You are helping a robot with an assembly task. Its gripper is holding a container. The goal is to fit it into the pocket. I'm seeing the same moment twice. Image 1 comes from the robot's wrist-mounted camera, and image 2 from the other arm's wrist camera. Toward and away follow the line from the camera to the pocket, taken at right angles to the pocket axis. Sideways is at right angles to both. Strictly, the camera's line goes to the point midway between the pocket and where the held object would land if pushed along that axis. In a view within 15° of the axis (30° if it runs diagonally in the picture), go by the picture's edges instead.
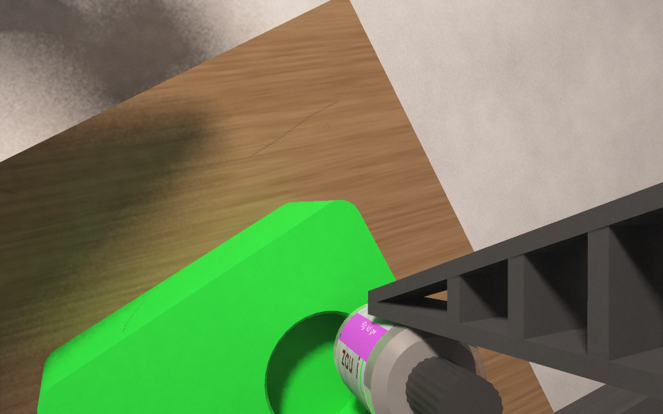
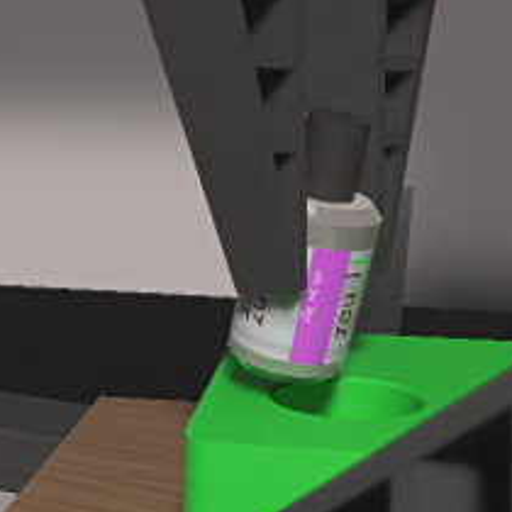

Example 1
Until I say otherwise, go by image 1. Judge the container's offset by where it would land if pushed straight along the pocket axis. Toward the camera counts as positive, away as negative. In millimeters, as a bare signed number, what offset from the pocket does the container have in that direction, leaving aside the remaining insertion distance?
-5.0
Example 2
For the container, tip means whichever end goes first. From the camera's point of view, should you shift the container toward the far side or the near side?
The near side
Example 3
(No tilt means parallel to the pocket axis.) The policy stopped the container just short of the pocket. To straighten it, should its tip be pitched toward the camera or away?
Its tip should be pitched toward the camera.
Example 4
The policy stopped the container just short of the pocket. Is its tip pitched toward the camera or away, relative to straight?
Its tip is pitched away from the camera.
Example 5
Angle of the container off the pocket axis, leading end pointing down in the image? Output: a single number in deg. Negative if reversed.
-5.1
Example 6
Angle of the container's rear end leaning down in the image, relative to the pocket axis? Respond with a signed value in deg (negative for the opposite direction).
5.1
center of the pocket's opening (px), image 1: (327, 376)
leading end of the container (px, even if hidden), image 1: (378, 348)
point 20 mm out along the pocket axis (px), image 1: (373, 405)
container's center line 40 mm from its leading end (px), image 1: (465, 409)
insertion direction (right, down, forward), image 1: [-0.42, 0.01, 0.91]
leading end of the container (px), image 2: (283, 364)
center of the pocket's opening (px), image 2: (346, 396)
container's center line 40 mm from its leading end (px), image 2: (338, 125)
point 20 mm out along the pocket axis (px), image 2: (355, 279)
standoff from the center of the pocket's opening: 5.2 mm
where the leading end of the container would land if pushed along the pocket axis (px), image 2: (281, 393)
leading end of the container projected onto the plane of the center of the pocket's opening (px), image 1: (366, 342)
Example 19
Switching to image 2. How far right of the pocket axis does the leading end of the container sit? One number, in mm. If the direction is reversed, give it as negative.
-11.2
